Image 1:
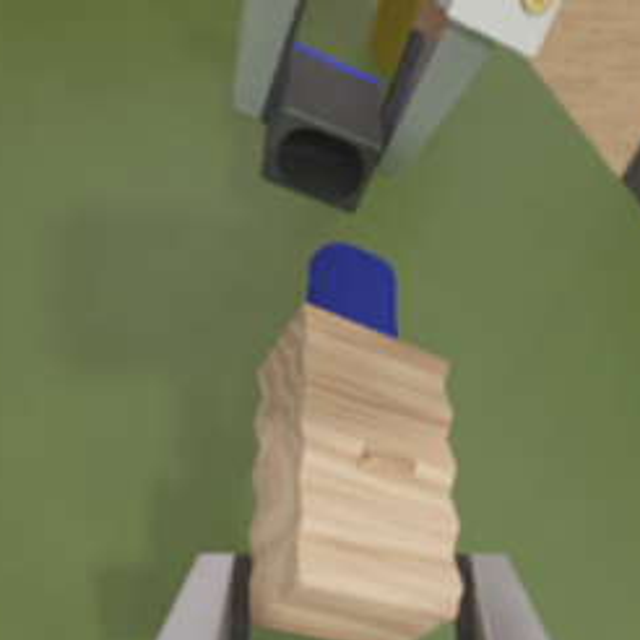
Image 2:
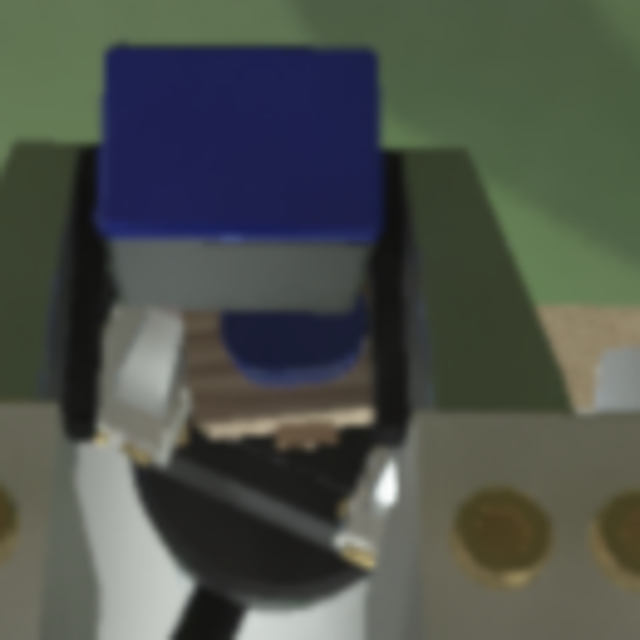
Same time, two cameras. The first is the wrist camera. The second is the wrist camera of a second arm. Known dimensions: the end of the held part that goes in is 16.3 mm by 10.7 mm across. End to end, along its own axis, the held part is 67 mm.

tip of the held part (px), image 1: (352, 271)
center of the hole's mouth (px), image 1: (320, 165)
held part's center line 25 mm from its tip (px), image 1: (352, 386)
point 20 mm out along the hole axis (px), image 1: (318, 230)
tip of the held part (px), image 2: (293, 322)
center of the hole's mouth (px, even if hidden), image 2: (238, 228)
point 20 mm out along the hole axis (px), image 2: (237, 283)
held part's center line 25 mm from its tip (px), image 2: (296, 343)
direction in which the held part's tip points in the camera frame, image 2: [-0.08, -0.16, -0.98]
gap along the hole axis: 30 mm
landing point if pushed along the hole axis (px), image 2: (307, 246)
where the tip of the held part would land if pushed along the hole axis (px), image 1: (352, 169)
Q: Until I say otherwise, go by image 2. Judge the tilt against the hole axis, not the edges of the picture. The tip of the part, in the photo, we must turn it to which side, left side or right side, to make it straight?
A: right
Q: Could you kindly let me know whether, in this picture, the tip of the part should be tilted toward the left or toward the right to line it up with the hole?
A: The tip should be tilted toward the right.
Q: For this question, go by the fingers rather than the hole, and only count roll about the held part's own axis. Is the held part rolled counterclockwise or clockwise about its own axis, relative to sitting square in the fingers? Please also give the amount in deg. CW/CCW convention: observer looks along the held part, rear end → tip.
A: 30° clockwise
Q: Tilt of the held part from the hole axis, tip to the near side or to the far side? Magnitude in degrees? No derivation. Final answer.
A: 7° to the near side
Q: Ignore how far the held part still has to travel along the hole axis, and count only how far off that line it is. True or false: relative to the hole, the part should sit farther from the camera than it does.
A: True
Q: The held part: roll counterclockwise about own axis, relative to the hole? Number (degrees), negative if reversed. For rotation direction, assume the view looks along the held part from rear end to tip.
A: -6
